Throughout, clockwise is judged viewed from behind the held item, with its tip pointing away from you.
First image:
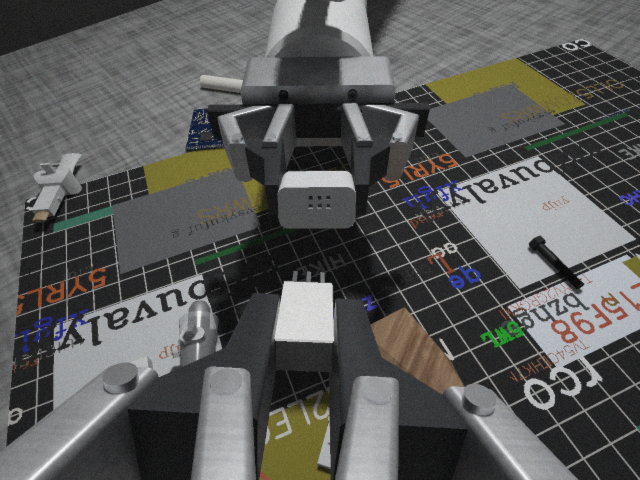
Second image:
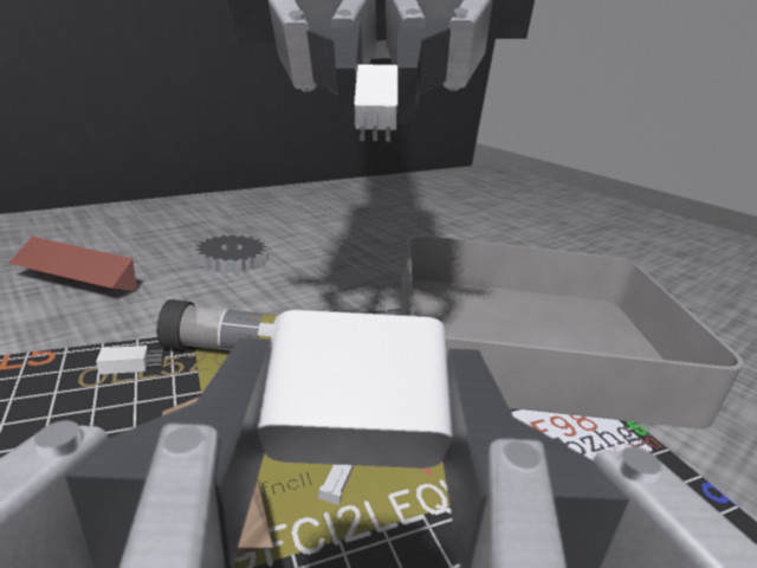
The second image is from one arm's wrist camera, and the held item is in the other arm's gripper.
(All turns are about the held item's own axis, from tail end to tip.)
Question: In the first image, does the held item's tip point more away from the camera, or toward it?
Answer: away
